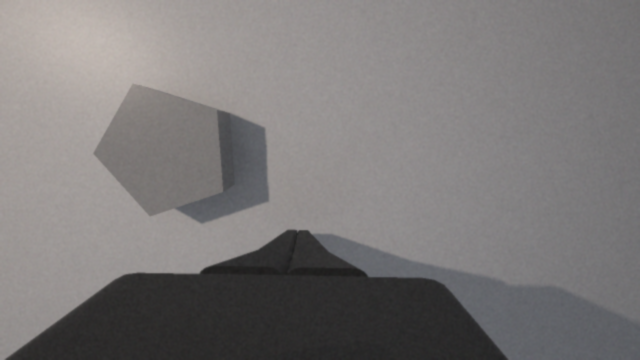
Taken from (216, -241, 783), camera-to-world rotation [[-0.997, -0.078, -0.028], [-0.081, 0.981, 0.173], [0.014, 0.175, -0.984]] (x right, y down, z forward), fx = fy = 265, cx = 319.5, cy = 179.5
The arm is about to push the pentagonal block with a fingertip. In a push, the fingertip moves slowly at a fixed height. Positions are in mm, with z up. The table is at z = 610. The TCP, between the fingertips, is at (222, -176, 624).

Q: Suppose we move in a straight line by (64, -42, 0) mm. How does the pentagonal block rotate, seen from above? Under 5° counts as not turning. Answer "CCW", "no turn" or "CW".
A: no turn

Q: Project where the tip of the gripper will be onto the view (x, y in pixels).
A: (196, 161)
